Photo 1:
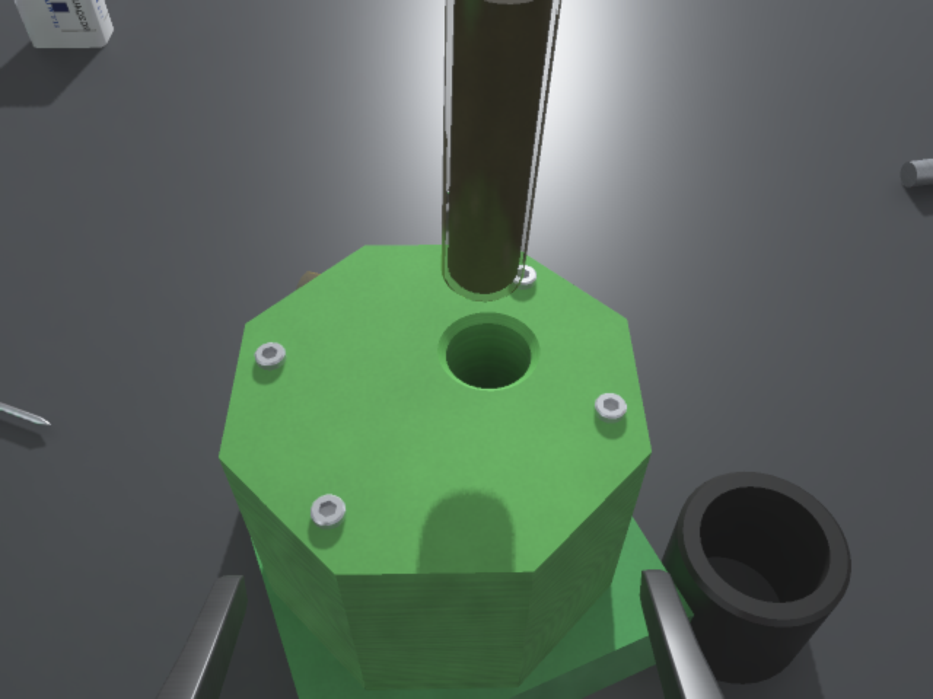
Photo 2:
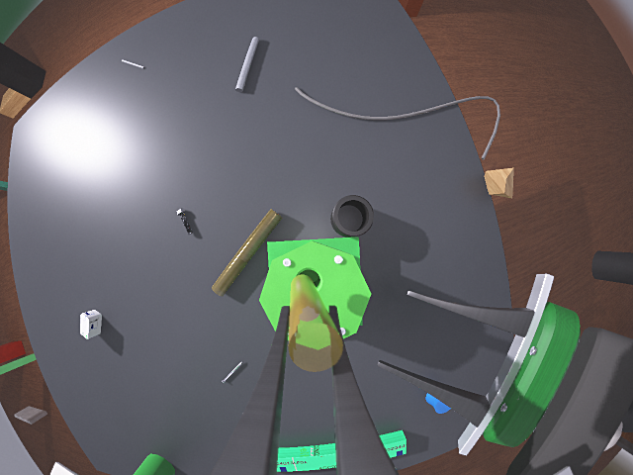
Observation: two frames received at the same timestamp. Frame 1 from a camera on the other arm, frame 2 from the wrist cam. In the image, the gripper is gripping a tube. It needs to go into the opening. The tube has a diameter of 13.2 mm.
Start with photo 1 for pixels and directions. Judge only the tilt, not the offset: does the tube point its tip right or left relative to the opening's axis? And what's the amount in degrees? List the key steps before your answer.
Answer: Tip at (482, 272)
30 mm back along its center line: (493, 123)
If it were straight, that would be at (485, 110)
The difference has a component of 8.2 px right
At about 7.64 px/mm, that's 8.2 / 7.64 = 1.1 mm
Its back end leans asin(1.1 / 30) = 2° that way, so its tip points left
=> Left, 2°
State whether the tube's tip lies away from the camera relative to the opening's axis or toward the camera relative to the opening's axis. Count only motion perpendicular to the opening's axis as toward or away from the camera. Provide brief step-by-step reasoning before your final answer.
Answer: Tip at (482, 272), opening at (488, 349)
Gap along the axis ≈ 15.5 mm
Pushed straight in, it lands at (481, 336)
Its miss has a component of 13.1 px away from the camera
Scale that way ≈ 4.43 px/mm
Offset = 13.1 / 4.43 = 3.0 mm
=> Away
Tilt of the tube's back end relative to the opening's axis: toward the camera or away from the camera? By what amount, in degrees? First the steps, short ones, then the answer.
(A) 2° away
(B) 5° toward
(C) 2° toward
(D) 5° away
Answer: If it were straight, the tube would be seen about 45° from end-on
It's seen about 40° from end-on
Its back end leans 45 - 40 = 5° toward the camera, so its tip points away from the camera
=> B
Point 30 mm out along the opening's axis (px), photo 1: (493, 215)
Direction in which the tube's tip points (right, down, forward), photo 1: [-0.03, 0.57, 0.82]
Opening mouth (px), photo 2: (308, 281)
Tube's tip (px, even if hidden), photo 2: (302, 285)
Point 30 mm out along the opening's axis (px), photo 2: (306, 290)
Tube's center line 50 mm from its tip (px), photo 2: (306, 307)
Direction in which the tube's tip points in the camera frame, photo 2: [-0.09, 0.01, 1.00]
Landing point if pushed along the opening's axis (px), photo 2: (303, 281)
